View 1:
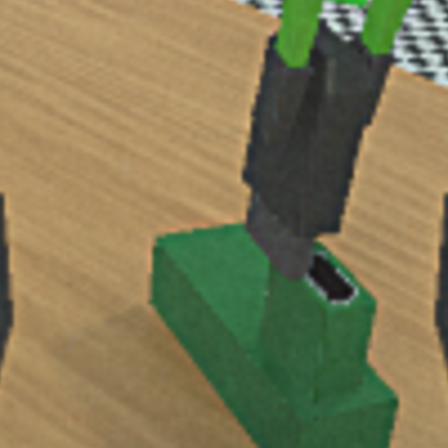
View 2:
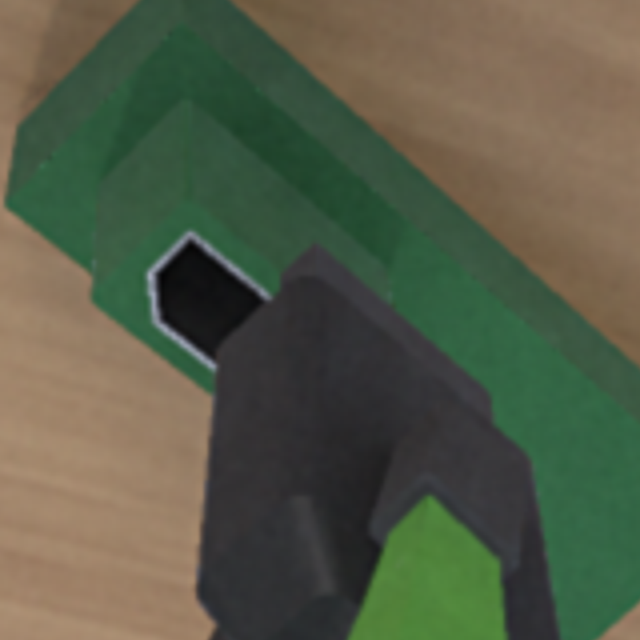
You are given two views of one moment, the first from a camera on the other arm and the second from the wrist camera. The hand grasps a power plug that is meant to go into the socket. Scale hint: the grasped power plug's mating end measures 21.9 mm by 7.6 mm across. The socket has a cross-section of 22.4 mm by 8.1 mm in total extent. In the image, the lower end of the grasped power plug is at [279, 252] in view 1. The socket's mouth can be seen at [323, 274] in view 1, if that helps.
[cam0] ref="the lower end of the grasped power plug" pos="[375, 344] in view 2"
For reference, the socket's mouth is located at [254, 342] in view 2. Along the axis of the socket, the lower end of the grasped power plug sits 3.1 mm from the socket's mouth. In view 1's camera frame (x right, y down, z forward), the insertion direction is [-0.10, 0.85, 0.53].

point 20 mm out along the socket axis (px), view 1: [335, 198]
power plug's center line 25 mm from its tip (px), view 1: [299, 156]
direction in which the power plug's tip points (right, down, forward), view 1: [-0.16, 0.83, 0.53]
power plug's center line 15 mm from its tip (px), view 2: [379, 426]
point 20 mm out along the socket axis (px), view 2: [262, 451]
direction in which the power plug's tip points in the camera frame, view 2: [-0.12, -0.51, 0.85]
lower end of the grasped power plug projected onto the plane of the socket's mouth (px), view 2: [372, 328]
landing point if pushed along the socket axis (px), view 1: [277, 264]
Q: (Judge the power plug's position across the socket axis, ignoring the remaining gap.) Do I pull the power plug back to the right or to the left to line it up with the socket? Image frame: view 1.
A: right
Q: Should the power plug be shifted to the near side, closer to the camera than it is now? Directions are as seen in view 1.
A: Yes
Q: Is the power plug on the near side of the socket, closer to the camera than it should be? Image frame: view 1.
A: No
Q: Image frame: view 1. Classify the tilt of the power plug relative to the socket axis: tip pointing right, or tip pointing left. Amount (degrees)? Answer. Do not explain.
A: left, 4°
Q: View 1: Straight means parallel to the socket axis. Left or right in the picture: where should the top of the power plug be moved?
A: Left
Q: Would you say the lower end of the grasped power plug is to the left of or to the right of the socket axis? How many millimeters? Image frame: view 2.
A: right, 10.8 mm
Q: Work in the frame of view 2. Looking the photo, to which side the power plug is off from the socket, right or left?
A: Right
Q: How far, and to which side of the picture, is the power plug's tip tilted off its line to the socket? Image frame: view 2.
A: 4° to the right
